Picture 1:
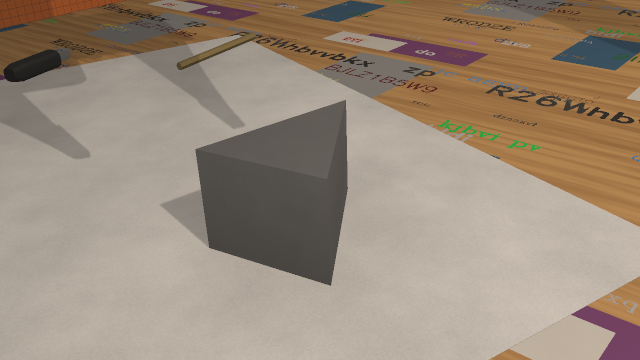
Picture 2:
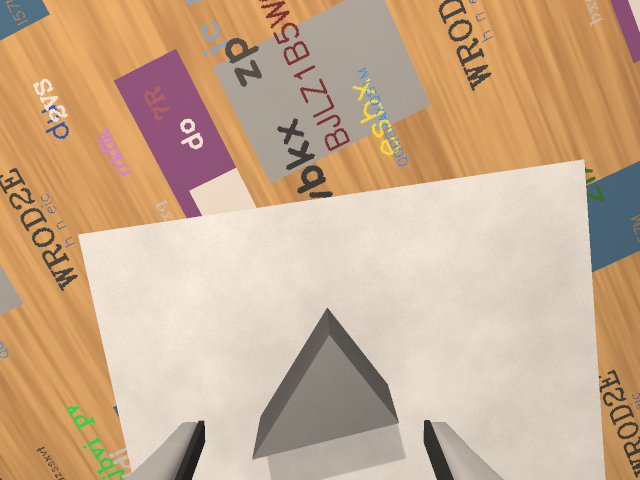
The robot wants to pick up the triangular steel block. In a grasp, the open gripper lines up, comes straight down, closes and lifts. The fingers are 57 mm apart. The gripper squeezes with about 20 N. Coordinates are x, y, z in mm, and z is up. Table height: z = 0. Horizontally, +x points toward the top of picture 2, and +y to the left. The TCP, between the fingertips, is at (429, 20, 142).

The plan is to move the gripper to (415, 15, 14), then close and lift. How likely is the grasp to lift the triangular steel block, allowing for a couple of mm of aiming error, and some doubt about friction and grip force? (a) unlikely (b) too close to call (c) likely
a
